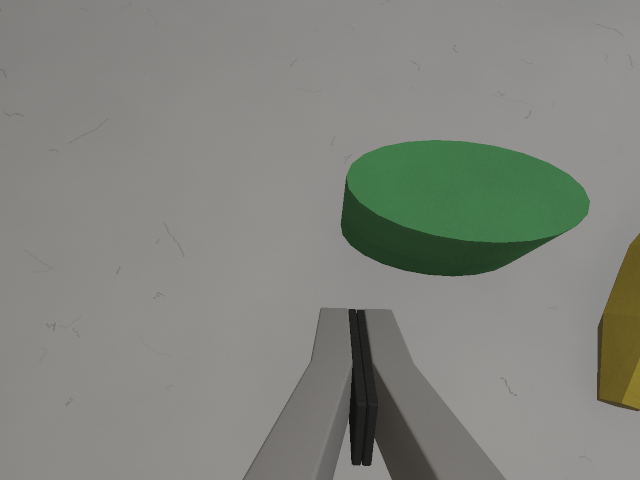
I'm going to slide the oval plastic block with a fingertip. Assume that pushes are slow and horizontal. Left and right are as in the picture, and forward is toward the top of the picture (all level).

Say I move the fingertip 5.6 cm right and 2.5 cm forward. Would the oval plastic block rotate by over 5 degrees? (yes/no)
yes
